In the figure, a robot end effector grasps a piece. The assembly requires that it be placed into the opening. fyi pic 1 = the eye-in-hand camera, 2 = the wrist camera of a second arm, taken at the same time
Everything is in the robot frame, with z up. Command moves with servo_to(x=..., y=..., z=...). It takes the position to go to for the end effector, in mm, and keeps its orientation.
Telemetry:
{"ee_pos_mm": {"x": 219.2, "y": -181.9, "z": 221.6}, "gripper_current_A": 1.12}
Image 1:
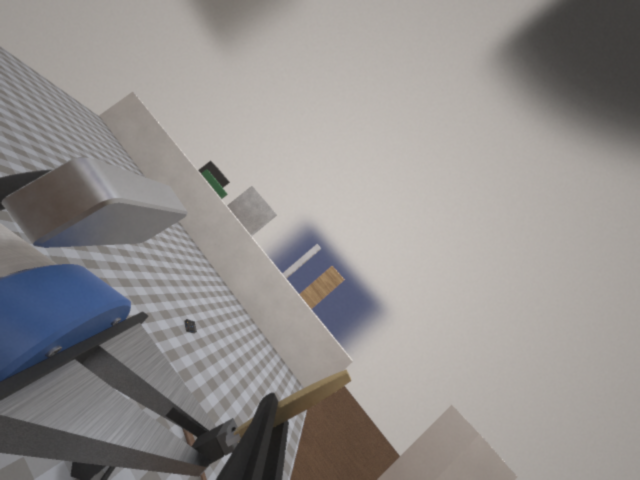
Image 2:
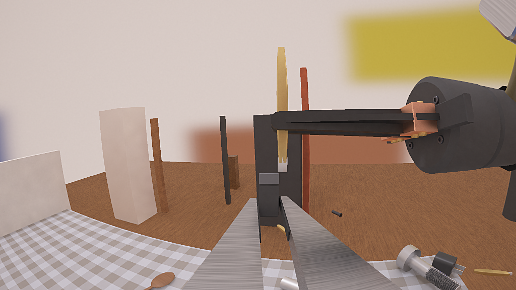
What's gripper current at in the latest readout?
1.12 A

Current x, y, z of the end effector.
{"x": 219.2, "y": -181.9, "z": 221.6}
